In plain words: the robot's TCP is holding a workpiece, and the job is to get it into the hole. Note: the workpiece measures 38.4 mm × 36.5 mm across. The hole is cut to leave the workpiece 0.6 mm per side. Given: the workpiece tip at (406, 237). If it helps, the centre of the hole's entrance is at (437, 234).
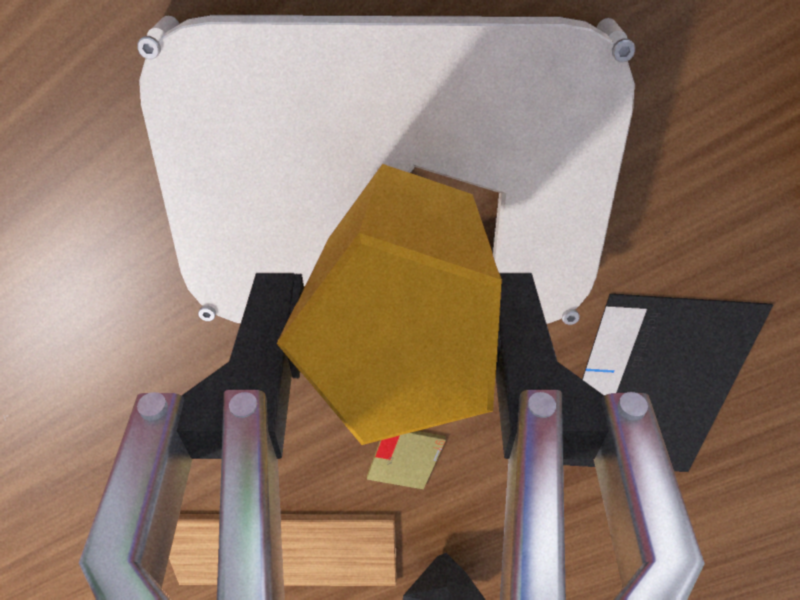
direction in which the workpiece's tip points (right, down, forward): [0.03, -0.35, 0.94]
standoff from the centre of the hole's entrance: 12 mm
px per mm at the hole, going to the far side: 3.1

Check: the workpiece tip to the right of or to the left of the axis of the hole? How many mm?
8 mm left
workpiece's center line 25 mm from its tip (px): (404, 267)

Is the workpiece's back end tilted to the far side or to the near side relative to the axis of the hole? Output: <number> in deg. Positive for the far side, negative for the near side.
-17

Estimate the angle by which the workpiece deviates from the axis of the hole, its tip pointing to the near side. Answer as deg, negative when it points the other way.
-17
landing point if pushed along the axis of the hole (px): (407, 214)

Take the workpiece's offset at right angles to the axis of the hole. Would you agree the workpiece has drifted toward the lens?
Yes
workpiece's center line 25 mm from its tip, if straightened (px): (406, 296)

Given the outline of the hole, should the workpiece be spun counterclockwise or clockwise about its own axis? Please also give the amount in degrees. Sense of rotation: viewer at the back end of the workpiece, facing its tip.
0 deg
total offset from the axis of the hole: 10 mm
